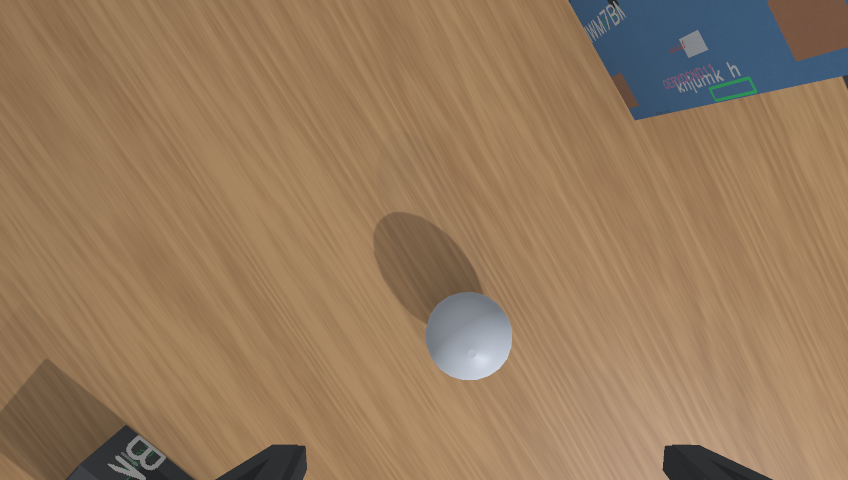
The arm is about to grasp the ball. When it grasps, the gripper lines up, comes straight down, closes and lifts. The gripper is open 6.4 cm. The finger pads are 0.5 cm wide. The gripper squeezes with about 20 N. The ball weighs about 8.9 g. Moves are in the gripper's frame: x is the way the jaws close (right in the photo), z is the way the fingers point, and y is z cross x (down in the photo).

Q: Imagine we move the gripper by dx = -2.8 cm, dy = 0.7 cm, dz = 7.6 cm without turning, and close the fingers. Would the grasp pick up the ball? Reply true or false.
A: false

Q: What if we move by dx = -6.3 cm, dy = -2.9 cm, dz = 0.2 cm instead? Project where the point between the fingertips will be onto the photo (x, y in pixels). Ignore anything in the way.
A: (129, 298)

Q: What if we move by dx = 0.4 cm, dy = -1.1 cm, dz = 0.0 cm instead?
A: (505, 401)

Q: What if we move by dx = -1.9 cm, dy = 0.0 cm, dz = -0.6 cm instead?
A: (375, 478)

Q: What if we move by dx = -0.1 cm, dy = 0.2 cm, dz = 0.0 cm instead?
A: (479, 467)

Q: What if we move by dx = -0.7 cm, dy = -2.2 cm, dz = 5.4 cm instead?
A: (441, 267)
